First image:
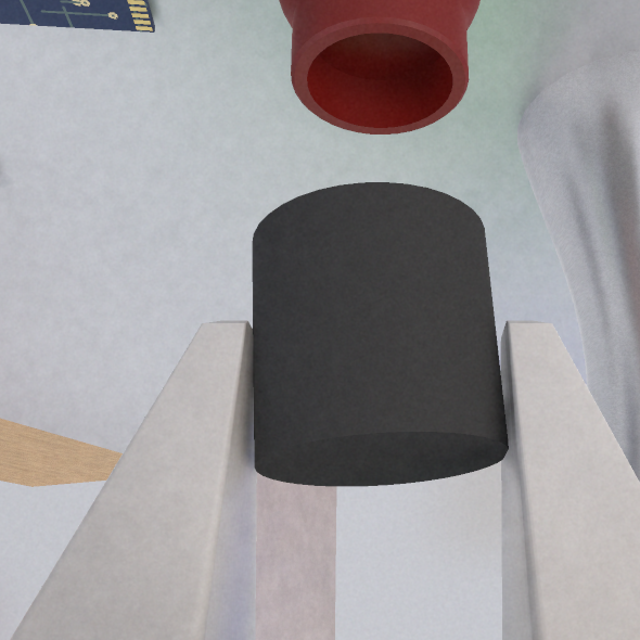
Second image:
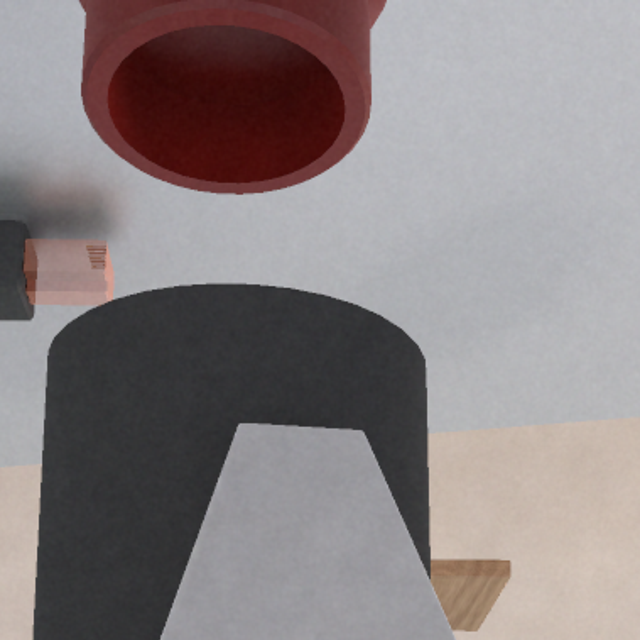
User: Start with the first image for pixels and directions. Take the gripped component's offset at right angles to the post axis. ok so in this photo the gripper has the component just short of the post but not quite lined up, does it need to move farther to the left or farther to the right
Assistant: farther to the right
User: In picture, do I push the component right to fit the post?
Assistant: Yes
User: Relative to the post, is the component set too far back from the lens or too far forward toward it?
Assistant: Too far forward toward the lens, 1.3 mm.
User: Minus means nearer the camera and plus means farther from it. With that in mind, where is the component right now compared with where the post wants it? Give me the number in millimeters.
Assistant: -1.3 mm
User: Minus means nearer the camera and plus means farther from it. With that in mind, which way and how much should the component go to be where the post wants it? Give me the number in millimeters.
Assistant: +1.3 mm
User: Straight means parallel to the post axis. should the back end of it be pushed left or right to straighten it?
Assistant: left
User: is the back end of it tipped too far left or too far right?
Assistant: right
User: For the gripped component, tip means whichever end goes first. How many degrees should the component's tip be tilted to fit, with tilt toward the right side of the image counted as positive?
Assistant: 3°
